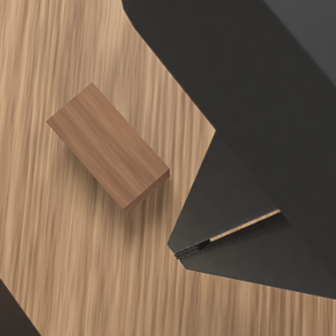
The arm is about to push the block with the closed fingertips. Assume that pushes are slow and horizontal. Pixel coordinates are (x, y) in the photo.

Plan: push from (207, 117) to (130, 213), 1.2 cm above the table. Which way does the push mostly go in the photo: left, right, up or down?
down

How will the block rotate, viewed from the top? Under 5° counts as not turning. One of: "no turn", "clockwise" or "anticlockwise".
clockwise
